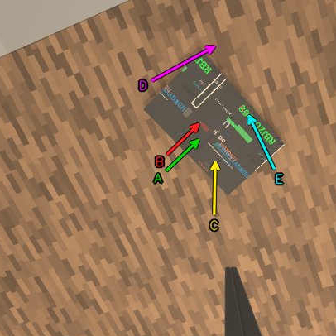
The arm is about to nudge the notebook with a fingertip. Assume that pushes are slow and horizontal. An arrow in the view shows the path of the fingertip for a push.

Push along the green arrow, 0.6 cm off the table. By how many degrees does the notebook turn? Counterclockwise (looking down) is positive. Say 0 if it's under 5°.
0
